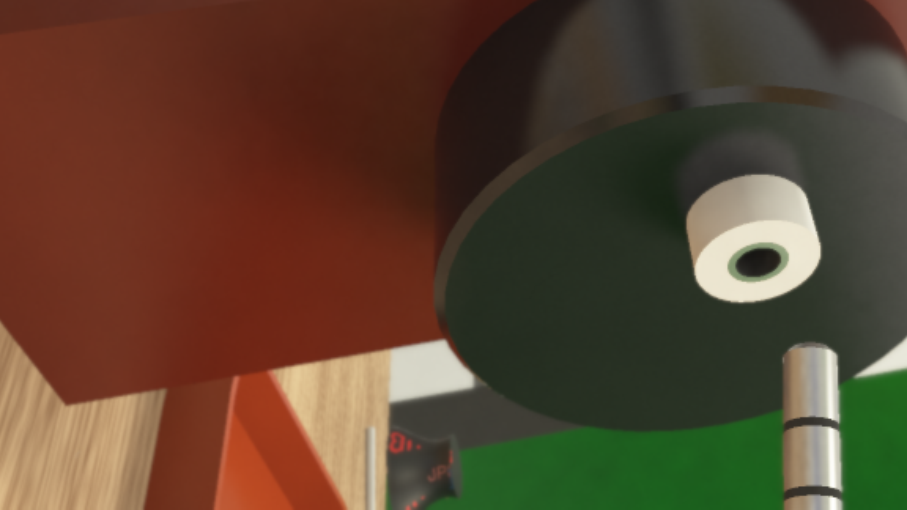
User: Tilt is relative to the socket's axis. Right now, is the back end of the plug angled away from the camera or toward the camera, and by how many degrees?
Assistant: Away from the camera, 12 degrees
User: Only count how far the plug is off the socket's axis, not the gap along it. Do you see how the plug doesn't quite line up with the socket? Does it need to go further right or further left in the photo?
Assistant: It needs to go further left.
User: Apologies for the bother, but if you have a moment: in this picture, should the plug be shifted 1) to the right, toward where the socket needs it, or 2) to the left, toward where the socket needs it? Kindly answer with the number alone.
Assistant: 2
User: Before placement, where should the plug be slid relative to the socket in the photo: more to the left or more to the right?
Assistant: It should be slid more to the left.
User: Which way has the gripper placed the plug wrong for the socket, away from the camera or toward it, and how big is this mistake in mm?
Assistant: Toward the camera, 21 mm.
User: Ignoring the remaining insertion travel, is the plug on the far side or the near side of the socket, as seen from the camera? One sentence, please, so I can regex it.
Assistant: It is on the near side.
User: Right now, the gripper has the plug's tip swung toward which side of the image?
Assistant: Right
